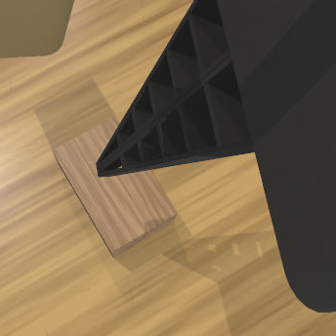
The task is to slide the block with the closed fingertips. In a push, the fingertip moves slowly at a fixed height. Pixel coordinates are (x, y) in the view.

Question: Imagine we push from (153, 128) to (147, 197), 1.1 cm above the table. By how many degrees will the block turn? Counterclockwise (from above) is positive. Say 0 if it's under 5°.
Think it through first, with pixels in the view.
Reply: In the view, it goes mostly down.
The center of mass is at (114, 187).
The push's line passes right of the center of mass.
Pushing down, right of the center of mass, turns it clockwise.
Answer: -15
